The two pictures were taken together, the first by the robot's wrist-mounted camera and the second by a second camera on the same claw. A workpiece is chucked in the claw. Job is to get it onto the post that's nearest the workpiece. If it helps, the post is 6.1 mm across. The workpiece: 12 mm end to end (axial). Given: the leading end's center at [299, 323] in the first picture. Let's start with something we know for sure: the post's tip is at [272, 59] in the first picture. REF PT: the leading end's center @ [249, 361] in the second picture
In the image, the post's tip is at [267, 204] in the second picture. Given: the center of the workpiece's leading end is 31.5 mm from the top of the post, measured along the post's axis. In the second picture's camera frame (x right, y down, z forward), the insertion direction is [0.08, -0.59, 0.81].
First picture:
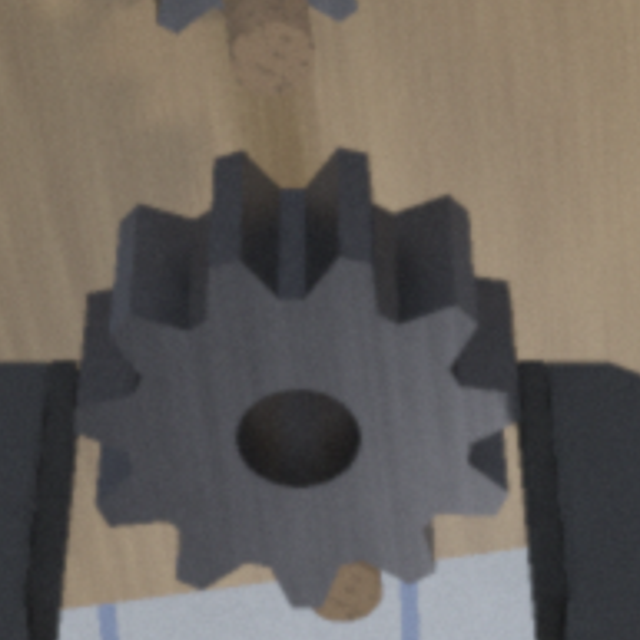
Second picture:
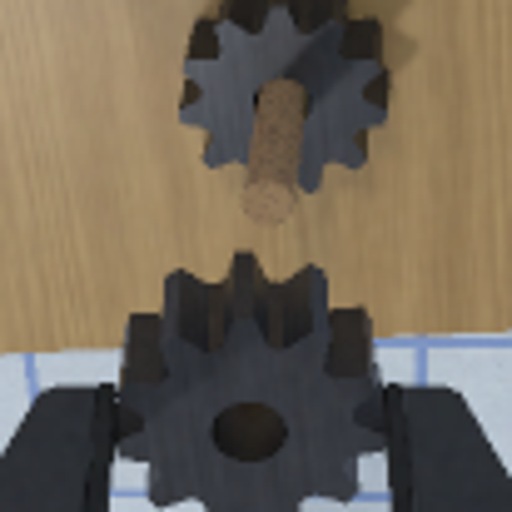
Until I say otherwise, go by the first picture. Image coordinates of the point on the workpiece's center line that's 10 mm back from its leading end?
[298, 421]
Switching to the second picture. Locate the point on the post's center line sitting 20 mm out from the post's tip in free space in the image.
[254, 300]
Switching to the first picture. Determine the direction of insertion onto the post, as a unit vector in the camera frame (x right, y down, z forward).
[-0.08, -0.59, 0.81]
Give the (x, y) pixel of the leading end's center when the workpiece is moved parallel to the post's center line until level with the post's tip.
[265, 63]
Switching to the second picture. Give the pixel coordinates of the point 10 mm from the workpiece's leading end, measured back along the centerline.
[249, 421]
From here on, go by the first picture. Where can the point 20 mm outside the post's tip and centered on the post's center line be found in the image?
[293, 217]
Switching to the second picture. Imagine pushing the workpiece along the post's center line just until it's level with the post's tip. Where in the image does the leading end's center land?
[272, 202]
